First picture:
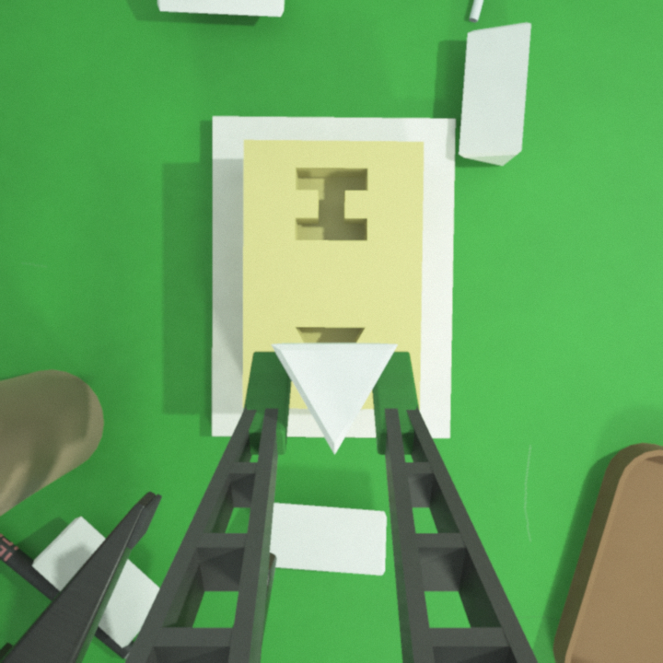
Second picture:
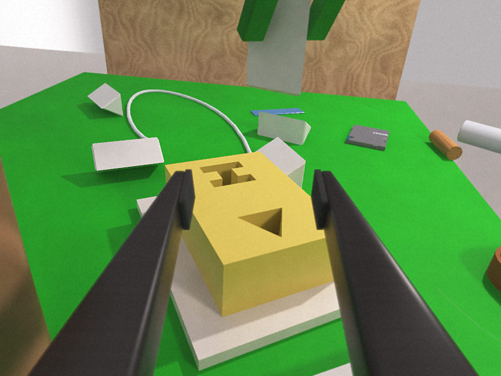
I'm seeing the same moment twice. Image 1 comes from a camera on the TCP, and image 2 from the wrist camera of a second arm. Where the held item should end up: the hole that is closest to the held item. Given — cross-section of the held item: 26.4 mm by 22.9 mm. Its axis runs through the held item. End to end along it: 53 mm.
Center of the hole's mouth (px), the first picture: (330, 347)
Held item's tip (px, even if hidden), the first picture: (329, 369)
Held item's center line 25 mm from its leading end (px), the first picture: (331, 374)
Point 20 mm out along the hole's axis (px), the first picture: (330, 351)
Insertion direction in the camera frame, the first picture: [0.00, -0.04, 1.00]
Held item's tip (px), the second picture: (281, 89)
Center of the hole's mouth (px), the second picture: (266, 220)
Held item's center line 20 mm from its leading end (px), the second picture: (285, 40)
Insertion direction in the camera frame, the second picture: [-0.06, 0.87, 0.50]
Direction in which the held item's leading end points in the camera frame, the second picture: [-0.05, 0.89, 0.44]
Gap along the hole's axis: 69.6 mm
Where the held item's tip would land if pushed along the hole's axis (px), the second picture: (268, 221)
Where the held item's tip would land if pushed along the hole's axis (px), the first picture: (330, 351)
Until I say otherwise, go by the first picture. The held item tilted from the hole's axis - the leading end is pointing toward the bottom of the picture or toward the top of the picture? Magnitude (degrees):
3.2 degrees down
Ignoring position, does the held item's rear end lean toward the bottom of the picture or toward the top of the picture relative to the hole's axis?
Up
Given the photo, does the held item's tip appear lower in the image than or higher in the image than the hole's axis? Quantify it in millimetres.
1.6 mm lower
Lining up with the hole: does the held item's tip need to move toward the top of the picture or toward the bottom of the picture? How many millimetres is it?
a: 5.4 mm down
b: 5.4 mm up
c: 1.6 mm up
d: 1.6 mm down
c
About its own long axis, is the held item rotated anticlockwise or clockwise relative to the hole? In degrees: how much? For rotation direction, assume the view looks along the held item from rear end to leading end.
0.5 degrees anticlockwise
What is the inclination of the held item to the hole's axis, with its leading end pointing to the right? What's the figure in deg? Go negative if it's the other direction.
-1.2
